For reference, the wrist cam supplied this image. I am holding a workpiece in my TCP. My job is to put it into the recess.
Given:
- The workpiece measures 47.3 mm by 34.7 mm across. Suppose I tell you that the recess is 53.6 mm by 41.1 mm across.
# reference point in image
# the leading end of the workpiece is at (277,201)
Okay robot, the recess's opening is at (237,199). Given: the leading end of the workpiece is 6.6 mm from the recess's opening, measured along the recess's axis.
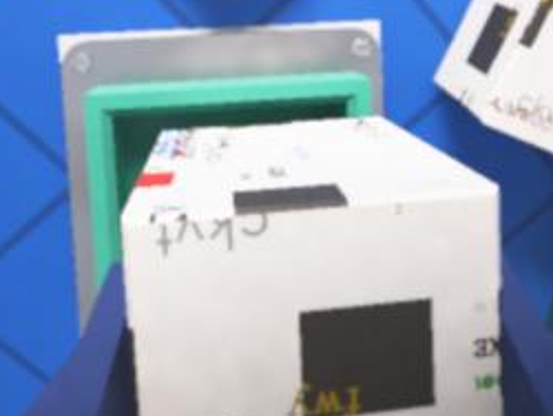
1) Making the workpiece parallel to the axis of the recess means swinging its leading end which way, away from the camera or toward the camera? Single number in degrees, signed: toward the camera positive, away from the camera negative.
0.5

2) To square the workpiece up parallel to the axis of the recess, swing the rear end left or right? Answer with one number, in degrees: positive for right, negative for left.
0.2

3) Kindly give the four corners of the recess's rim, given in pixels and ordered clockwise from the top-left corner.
(110,118), (348,103), (355,275), (122,298)

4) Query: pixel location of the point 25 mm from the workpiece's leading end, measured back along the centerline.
(289,237)

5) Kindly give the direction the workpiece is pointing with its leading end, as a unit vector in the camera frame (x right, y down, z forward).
[-0.14, -0.06, 0.99]

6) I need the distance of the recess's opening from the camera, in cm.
15.8 cm

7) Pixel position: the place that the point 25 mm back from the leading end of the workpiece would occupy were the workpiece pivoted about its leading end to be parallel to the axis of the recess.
(290,238)

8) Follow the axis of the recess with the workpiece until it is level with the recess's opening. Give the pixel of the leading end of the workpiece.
(274,194)
